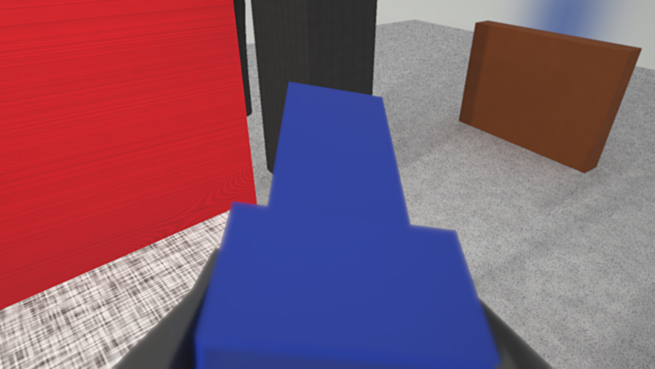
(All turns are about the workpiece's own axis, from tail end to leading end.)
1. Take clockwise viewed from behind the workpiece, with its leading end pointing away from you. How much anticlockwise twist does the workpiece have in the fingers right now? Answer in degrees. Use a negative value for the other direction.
-10

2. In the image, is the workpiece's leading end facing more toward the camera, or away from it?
away
